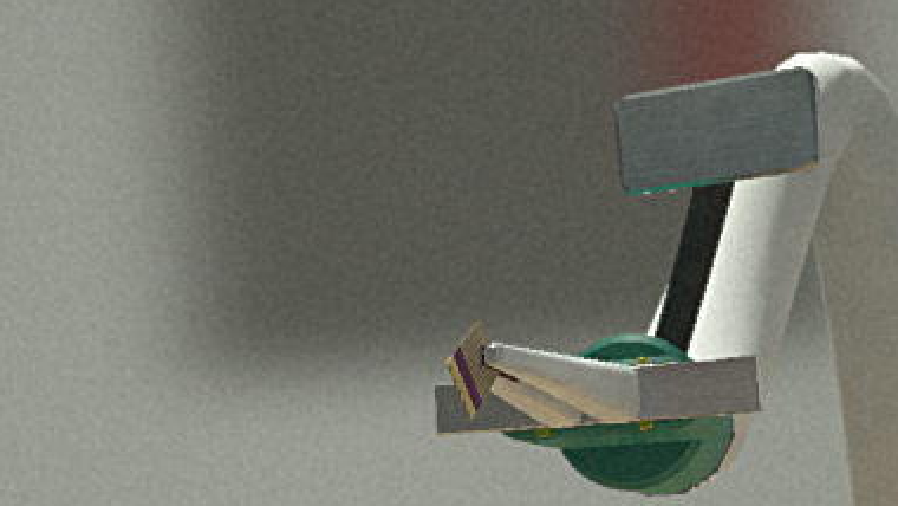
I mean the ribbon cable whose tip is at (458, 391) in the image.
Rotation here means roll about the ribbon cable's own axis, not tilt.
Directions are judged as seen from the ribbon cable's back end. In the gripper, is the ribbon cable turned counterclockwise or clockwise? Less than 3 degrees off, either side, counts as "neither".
Clockwise

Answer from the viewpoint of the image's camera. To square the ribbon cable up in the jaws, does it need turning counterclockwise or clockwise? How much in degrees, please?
9.8 degrees clockwise

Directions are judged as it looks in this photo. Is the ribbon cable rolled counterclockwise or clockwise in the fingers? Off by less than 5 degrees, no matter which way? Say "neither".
Counterclockwise
